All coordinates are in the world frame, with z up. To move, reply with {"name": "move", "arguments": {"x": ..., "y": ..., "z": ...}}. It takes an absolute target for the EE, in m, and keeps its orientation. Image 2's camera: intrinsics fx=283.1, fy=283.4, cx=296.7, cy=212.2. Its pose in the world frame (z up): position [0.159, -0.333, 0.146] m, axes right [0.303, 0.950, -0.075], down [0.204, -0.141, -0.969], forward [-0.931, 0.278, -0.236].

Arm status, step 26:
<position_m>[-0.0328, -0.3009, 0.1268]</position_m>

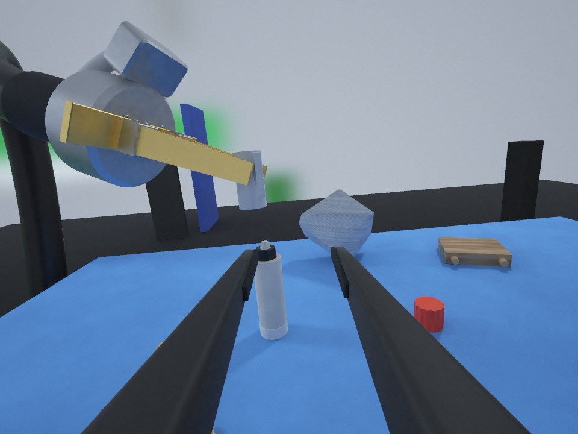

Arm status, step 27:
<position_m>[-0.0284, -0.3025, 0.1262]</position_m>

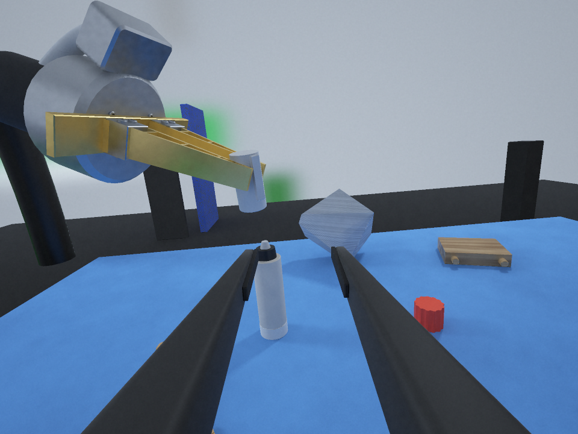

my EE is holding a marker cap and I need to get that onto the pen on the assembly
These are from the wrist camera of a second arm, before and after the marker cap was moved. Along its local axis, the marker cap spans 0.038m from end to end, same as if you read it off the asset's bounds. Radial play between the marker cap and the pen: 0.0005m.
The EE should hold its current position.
{"name": "move", "arguments": {"x": -0.0284, "y": -0.3025, "z": 0.1262}}
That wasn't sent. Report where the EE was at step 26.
[-0.0328, -0.3009, 0.1268]
